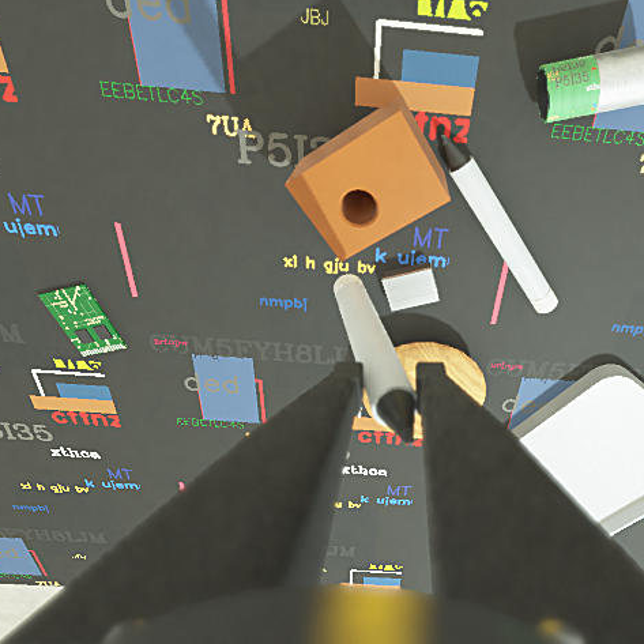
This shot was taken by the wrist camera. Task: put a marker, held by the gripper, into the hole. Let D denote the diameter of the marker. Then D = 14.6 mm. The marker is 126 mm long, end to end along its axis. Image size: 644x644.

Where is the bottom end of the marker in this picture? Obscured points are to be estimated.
(348, 287)
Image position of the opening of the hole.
(358, 208)
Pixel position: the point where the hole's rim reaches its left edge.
(340, 203)
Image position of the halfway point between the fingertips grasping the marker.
(389, 379)
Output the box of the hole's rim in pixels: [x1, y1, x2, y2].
[340, 190, 376, 225]
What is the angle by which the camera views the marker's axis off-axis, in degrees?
21
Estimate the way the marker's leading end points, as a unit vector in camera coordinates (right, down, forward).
[-0.24, -0.39, 0.89]
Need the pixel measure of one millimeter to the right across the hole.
2.1
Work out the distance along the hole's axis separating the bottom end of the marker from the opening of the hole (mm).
14
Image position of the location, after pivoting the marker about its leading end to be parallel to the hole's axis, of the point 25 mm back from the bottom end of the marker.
(342, 314)
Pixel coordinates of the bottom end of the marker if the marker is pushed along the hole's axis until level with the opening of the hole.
(350, 274)
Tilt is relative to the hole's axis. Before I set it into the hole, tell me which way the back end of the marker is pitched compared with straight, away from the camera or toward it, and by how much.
Toward the camera by 12°
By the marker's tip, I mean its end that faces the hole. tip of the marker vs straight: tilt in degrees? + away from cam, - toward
+12°
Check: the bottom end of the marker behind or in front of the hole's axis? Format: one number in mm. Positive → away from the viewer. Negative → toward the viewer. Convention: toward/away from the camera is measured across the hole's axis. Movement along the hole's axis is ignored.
37
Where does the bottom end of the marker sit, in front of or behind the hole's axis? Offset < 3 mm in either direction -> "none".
Behind
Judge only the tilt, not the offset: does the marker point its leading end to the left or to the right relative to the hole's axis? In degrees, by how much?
11 deg left
